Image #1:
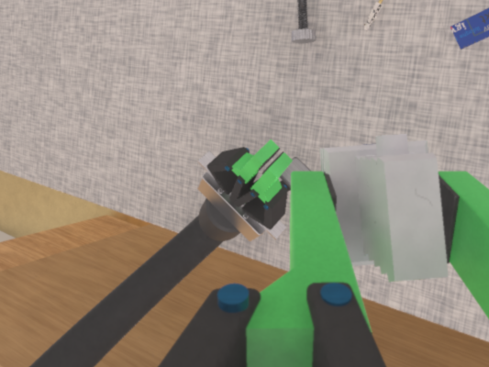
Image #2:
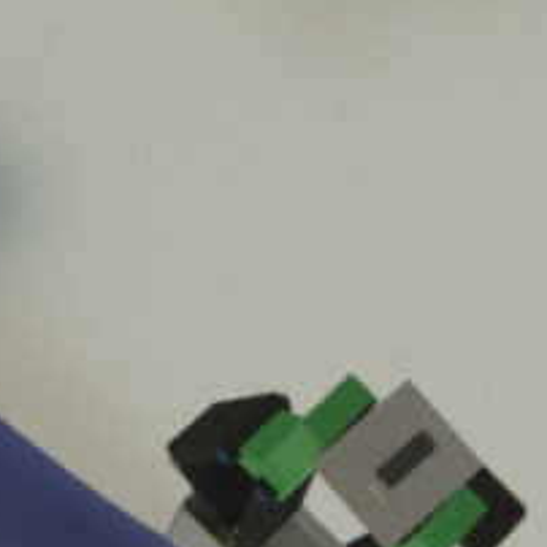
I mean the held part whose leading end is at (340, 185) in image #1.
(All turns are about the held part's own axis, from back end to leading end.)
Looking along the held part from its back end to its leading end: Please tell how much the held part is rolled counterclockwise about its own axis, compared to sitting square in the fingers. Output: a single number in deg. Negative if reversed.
4
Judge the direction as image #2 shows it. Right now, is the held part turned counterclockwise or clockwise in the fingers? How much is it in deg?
clockwise, 4 degrees
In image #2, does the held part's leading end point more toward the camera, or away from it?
toward
